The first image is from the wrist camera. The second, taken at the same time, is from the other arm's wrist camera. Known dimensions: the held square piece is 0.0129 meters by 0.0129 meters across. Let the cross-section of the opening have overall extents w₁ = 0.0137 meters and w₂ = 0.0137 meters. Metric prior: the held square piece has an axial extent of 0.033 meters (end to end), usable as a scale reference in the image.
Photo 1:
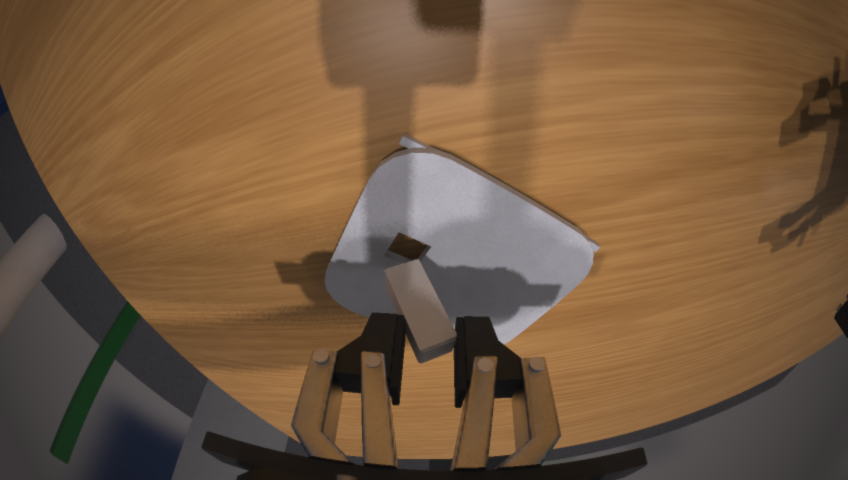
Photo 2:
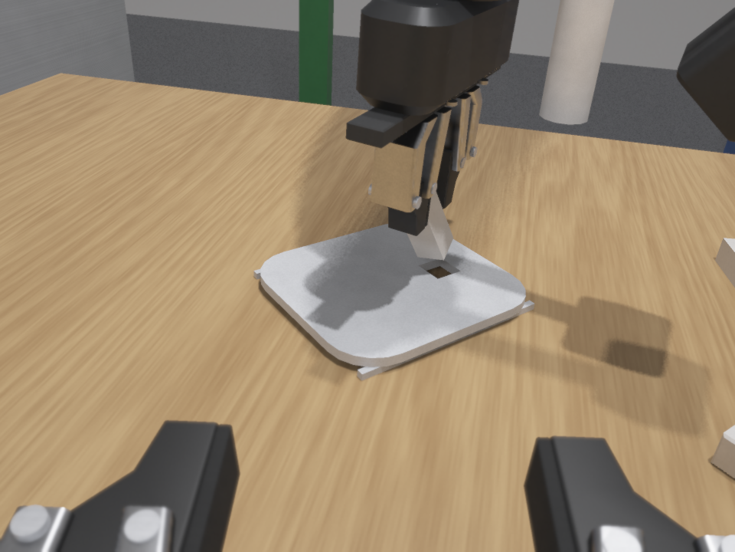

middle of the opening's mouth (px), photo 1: (407, 251)
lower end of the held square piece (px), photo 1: (401, 272)
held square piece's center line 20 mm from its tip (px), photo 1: (422, 318)
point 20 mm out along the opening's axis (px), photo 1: (401, 290)
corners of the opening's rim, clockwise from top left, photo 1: (398, 232), (431, 246), (415, 269), (383, 255)
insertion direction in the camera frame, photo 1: [0.06, -0.63, 0.77]
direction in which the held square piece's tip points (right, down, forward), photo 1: [-0.39, -0.73, 0.56]
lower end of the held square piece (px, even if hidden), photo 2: (436, 248)
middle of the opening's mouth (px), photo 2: (439, 268)
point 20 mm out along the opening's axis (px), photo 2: (444, 228)
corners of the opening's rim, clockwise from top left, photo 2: (418, 265), (441, 258), (460, 271), (437, 278)
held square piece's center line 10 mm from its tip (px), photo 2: (430, 234)
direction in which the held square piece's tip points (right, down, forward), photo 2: [0.34, 0.61, 0.72]
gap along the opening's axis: 8 mm
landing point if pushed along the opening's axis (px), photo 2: (434, 264)
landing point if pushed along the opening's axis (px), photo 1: (403, 257)

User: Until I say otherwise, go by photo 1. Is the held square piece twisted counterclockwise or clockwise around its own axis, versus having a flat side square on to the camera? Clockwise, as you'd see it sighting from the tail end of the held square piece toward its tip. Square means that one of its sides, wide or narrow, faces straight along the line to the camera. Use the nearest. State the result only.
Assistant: clockwise

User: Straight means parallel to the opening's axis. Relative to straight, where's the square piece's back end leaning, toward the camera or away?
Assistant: It's leaning away from the camera.

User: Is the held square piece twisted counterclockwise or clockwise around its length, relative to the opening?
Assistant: counterclockwise

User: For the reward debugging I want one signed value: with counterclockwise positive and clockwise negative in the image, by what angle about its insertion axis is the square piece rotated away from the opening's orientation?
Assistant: 27°

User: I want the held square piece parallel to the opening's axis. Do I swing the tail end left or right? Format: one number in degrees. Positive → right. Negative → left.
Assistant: -28

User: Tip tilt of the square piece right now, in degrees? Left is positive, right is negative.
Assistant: +28°

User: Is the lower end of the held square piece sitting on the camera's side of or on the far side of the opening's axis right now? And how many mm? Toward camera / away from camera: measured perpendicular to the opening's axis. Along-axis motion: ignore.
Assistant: 3 mm to the far side

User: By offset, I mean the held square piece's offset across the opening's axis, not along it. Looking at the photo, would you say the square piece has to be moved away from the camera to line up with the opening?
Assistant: No

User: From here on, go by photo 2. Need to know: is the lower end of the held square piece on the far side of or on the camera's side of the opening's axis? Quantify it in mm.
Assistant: 3 mm to the far side

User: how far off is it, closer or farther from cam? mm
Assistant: farther, 3 mm
